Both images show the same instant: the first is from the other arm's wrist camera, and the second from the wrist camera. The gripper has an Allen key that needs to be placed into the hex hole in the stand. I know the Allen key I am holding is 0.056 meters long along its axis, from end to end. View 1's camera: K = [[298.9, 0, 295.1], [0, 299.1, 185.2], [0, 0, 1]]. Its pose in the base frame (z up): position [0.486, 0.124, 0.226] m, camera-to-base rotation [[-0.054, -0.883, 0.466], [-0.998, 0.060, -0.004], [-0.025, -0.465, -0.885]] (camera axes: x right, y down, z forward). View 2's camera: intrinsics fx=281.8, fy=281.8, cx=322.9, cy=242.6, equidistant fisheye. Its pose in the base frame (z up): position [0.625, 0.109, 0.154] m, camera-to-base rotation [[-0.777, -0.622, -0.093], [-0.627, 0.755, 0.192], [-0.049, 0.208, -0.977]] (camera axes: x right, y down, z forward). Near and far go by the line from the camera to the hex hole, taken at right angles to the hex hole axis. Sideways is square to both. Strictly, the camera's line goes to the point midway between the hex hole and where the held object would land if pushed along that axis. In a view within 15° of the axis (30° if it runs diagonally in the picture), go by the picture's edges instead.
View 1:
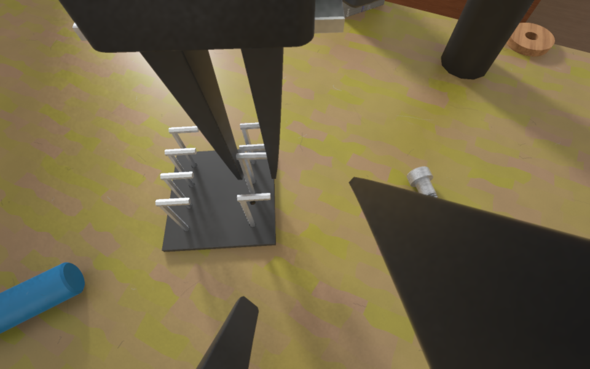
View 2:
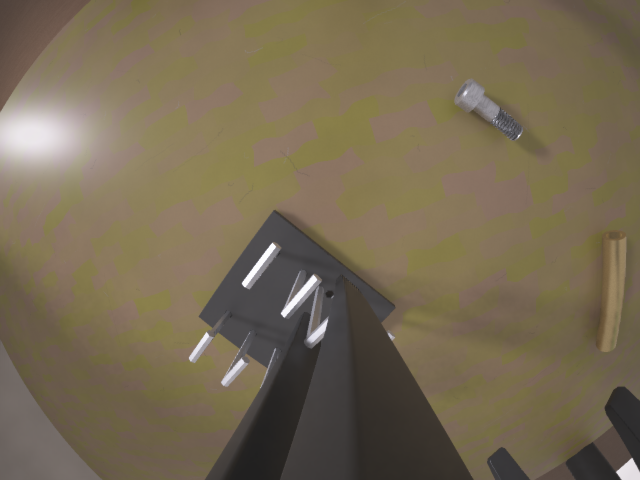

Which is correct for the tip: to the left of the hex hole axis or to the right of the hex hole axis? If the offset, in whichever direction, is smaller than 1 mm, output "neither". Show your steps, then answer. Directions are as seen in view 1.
Tip at (252, 192), hex hole at (252, 202)
Gap along the axis ≈ 3.6 mm
Pushed straight in, it lands at (253, 194)
Its miss has a component of 2.8 px to the right
Scale that way ≈ 1.23 px/mm
Offset = 2.8 / 1.23 = 2.3 mm
Final answer: Right
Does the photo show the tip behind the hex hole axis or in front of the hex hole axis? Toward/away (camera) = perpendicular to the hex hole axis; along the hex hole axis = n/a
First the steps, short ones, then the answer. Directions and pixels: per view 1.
View 1: tip at (252, 192), hex hole at (252, 202)
View 2: tip at (320, 289), hex hole at (329, 294)
Let g be the gap along the axis, d the offset away from view 1's camera, and s the offset to the right in view 1
s ≈ 2.2 mm
In view 1 it looks 7.3 mm out along the axis: 0.44 g + 0.9 d - 0.01 s = 7.3
In view 2 it looks -2.4 mm out along the axis: 0.38 g - 0.28 d - 0.88 s = -2.4
Solving: g = 3.5 mm, d = 6.4 mm
Final answer: Behind
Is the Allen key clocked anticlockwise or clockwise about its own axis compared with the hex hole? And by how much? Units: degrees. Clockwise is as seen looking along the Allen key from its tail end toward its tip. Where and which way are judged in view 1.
Unclear from this view: somewhere between 26° clockwise and 6° anticlockwise. A closer look or another angle would help.
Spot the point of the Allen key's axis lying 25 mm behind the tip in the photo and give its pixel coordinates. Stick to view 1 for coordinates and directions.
(247, 177)
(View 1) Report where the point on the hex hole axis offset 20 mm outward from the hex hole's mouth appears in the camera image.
(248, 191)
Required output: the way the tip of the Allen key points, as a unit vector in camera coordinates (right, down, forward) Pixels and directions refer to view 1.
[0.02, 0.47, 0.88]
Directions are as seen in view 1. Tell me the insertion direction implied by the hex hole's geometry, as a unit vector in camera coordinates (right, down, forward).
[0.02, 0.47, 0.88]
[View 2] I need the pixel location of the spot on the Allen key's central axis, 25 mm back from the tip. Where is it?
(316, 308)
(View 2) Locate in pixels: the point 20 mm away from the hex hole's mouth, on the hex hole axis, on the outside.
(328, 309)
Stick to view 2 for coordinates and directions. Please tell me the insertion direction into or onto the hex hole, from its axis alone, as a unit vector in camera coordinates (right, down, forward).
[0.05, -0.21, 0.98]
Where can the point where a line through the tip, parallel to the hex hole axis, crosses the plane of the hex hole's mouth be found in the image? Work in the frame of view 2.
(320, 287)
